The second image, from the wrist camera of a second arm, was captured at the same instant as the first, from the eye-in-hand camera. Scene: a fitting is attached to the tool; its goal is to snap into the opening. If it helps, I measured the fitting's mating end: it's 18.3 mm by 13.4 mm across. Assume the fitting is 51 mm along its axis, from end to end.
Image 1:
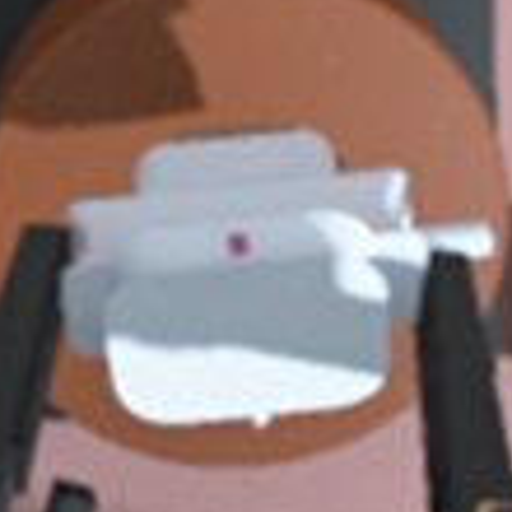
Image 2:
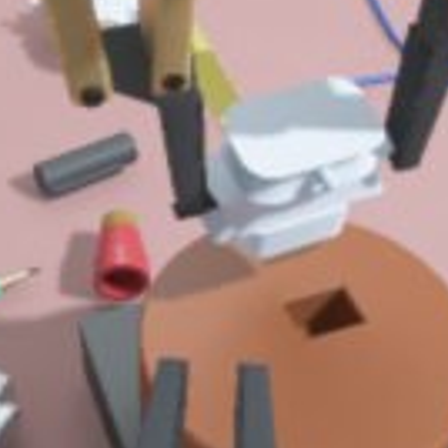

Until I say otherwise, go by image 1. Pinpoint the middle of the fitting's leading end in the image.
[233, 144]
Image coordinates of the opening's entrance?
[282, 207]
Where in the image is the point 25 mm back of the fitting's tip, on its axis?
[240, 230]
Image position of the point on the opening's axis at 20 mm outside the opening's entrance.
[296, 257]
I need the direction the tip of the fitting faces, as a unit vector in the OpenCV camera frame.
[-0.05, -0.44, 0.89]
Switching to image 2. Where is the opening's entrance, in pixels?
[323, 311]
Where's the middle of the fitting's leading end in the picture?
[278, 251]
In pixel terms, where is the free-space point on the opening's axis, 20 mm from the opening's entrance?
[333, 262]
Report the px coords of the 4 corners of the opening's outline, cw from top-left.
[282, 301], [342, 285], [364, 321], [302, 338]
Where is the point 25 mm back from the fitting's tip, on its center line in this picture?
[289, 195]
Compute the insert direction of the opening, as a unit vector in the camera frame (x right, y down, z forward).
[-0.05, 0.67, 0.74]
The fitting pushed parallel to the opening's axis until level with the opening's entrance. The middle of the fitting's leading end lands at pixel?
[274, 277]
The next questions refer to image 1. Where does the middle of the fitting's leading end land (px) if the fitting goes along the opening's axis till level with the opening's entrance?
[229, 121]
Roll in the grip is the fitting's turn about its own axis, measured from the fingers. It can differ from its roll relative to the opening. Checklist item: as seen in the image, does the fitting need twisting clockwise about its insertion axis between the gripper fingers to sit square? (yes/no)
Yes
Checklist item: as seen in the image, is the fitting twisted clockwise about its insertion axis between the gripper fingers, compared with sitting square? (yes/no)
No
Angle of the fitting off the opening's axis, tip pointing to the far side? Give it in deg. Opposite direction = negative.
-8.1
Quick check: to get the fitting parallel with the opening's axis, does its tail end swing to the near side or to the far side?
near side
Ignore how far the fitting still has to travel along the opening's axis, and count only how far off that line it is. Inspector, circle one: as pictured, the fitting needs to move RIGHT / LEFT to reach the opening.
Right
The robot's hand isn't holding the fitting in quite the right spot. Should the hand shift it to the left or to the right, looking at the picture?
It should shift it to the right.
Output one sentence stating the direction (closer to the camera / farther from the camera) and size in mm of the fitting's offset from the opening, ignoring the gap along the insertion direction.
The fitting is 16.8 mm closer to the camera.
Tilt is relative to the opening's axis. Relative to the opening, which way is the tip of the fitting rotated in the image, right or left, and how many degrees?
Right, 4.0 degrees
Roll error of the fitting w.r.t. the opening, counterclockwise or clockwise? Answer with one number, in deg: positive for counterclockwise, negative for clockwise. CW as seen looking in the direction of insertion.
2.1
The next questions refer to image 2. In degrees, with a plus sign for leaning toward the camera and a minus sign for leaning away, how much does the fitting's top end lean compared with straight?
+8.8°
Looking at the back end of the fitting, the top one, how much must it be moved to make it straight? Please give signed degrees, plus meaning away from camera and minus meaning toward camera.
+8.8°
